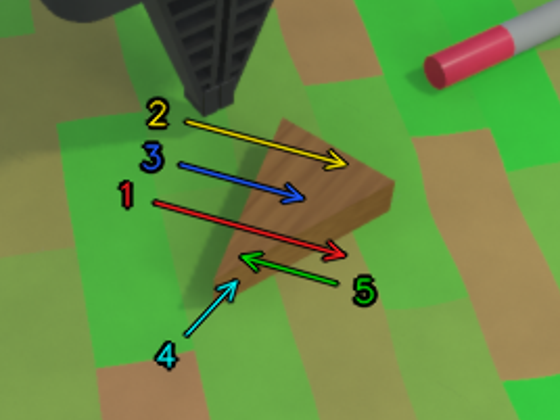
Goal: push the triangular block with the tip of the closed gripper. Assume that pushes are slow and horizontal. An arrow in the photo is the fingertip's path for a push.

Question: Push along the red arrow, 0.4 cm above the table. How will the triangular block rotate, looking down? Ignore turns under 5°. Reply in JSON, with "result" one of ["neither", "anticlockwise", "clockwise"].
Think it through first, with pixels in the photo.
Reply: The push goes from [155, 202] to [343, 255].
In the photo, it goes mostly right.
The center of mass is at [297, 204]. Projected to the push's height, it's at [296, 213].
The push's line passes below the center of mass.
Pushing right, below the center of mass, turns it counterclockwise.
Answer: {"result": "anticlockwise"}
